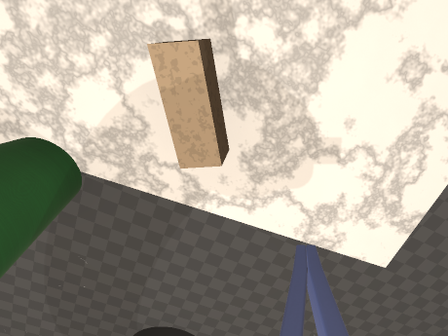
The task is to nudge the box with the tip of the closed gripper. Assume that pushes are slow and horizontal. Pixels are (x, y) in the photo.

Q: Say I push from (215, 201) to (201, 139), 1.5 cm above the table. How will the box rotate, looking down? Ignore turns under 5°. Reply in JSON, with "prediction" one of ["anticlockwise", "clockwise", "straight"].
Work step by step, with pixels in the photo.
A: In the photo, it goes mostly up.
The center of mass is at (194, 105).
The push's line passes through the center of mass.
Pushing up, through the center of mass, slides it with almost no turn.
Answer: {"prediction": "straight"}
